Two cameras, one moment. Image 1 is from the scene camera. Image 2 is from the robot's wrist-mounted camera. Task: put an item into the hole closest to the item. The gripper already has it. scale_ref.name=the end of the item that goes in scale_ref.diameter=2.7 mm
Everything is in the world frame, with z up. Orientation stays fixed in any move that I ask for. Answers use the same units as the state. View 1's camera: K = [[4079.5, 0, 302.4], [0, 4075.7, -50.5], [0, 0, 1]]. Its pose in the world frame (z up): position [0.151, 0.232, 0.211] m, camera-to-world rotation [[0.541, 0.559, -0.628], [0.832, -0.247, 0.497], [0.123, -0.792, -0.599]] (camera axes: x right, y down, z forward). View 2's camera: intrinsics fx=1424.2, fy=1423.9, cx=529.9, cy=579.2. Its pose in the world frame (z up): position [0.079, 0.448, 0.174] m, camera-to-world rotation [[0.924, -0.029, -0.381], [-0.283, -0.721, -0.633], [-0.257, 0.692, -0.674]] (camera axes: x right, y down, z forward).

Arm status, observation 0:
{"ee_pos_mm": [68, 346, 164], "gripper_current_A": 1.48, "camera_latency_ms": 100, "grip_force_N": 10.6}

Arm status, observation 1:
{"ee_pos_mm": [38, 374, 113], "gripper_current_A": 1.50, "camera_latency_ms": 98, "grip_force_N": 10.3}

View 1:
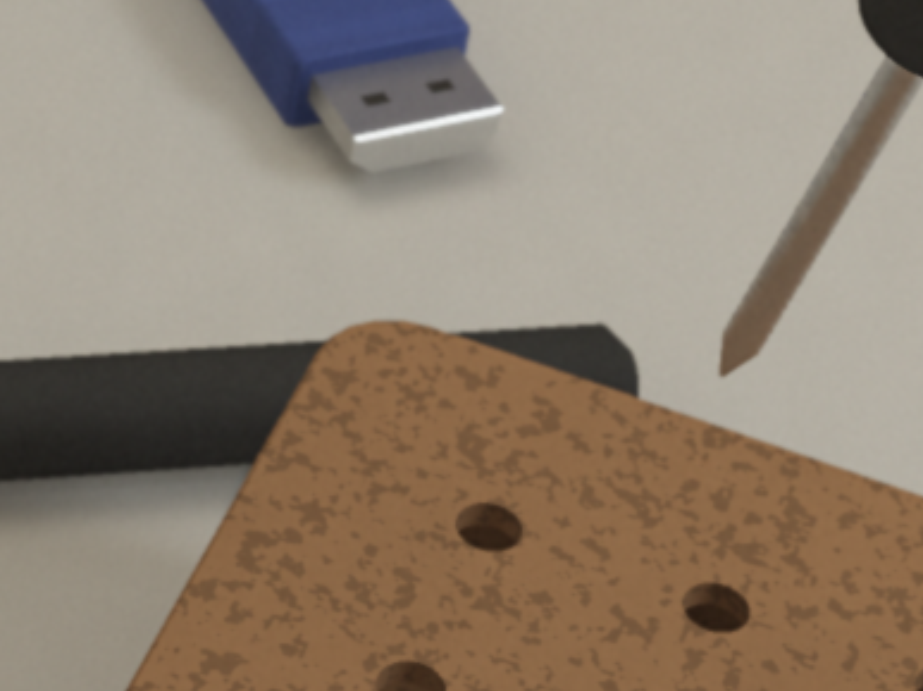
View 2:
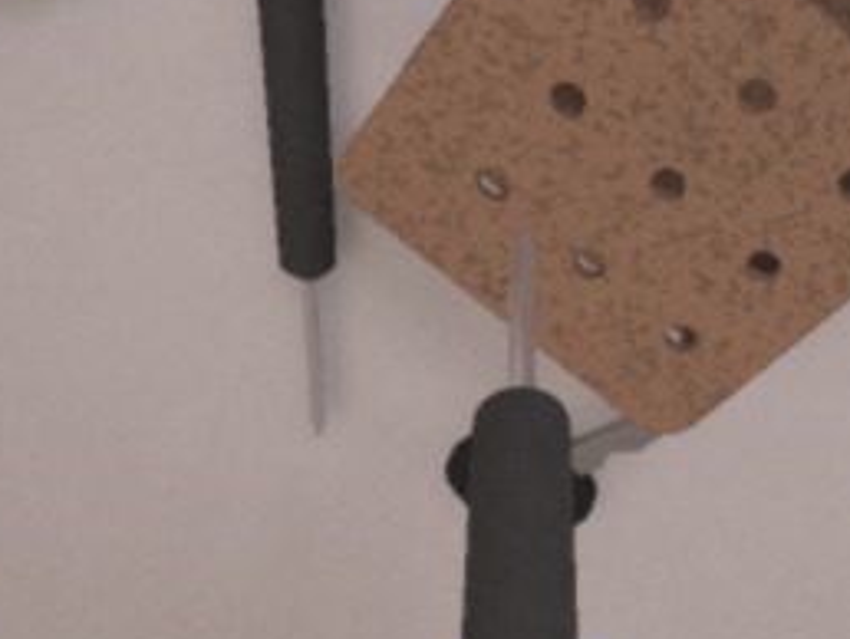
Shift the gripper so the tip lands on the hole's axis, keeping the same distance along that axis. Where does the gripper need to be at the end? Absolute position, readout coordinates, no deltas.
[39, 378, 113]
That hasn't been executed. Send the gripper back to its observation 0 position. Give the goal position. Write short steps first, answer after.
Now at [38, 374, 113]
Move by [30, -28, 51]
x: 38 + 30 = 68
y: 374 - 28 = 346
z: 113 + 51 = 164
So: [68, 346, 164]
